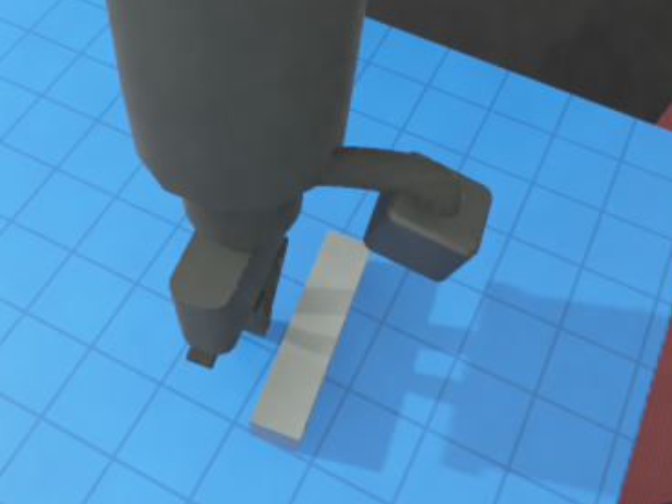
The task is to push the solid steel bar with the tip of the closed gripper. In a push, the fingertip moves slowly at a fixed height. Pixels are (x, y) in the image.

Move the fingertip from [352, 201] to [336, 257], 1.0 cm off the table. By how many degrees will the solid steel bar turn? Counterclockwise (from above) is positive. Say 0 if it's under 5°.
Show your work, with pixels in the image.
In the image, it goes mostly down.
The center of mass is at [313, 336].
The push's line passes through the center of mass.
Pushing down, through the center of mass, slides it with almost no turn.
Answer: 0
